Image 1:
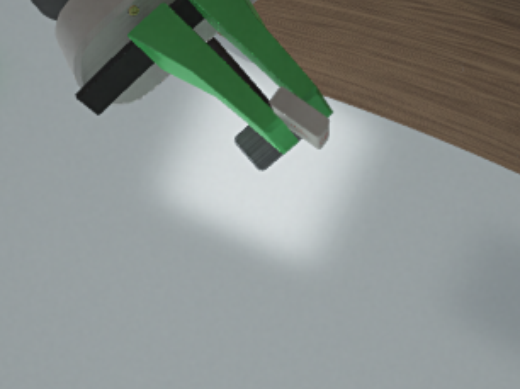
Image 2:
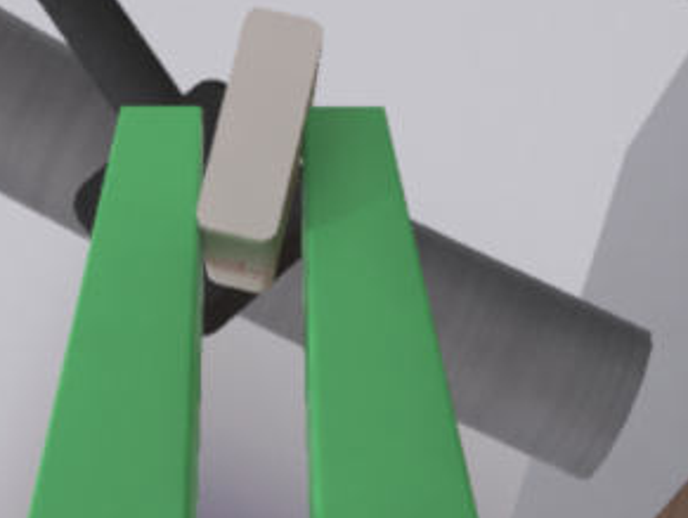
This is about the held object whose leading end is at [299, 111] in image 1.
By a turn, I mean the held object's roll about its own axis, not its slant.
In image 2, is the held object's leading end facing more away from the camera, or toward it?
Away
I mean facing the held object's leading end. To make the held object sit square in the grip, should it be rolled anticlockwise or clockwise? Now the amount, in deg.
13.4° clockwise
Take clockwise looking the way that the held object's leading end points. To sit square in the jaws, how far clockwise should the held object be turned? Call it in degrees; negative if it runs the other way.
-13.4
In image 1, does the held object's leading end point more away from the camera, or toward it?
Toward
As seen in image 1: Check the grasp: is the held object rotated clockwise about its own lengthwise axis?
No
